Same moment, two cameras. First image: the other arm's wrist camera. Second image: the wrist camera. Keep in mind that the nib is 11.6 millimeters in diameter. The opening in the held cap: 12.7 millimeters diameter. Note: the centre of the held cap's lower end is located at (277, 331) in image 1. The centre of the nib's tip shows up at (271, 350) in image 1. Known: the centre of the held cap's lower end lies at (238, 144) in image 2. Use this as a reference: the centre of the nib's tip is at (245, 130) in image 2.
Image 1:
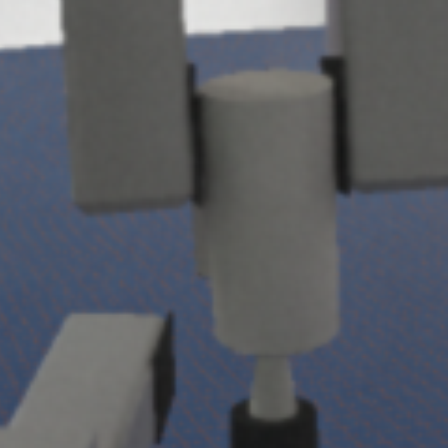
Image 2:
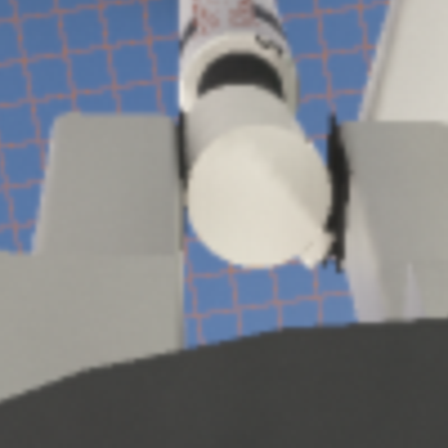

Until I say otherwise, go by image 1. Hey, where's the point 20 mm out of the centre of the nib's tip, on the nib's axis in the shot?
(266, 185)
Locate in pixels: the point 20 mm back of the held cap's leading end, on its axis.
(269, 171)
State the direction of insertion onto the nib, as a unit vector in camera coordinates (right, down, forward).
[0.00, 0.94, 0.33]
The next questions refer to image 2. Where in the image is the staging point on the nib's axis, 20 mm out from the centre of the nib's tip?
(253, 176)
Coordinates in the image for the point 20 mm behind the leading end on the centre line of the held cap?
(251, 177)
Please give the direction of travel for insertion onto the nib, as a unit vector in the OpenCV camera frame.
[-0.03, -0.26, 0.97]
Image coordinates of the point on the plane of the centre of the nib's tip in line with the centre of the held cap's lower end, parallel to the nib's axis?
(237, 140)
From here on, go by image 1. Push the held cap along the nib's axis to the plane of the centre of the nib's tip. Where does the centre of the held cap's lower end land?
(277, 345)
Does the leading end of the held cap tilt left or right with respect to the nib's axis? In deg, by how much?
1 deg right
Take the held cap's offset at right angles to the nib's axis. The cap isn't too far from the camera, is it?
Yes, it is.
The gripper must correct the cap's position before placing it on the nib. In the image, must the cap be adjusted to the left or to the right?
To the left
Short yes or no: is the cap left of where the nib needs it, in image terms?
No
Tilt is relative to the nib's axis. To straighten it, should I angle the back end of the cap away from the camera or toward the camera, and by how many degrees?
Away from the camera, 5 degrees
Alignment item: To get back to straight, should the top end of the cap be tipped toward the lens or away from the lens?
The top end should be tipped 5° away from the lens.
